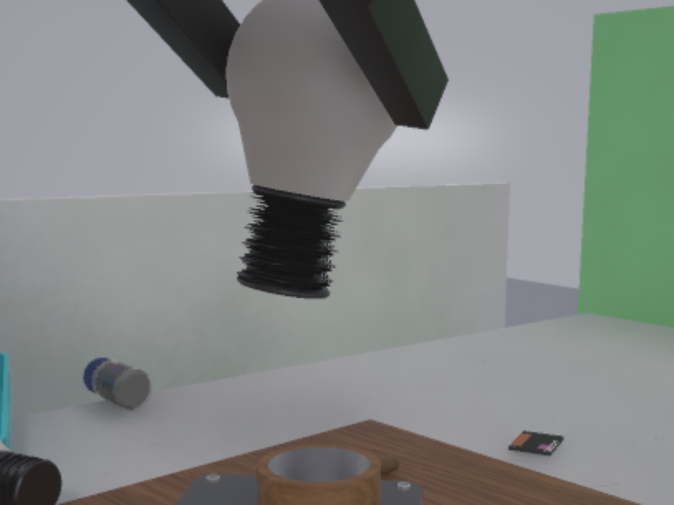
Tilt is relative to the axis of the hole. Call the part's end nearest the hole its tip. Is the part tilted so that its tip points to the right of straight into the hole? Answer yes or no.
no
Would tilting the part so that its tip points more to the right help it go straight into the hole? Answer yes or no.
yes
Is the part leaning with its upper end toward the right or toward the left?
Its upper end is leaning toward the right.
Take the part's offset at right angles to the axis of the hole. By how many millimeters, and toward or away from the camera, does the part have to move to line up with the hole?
8.5 mm toward the camera.
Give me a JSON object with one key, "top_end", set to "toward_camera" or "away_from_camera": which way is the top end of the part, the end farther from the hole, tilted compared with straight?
{"top_end": "away_from_camera"}
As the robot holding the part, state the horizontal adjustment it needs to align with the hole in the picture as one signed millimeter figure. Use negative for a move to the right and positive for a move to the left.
-9.3 mm
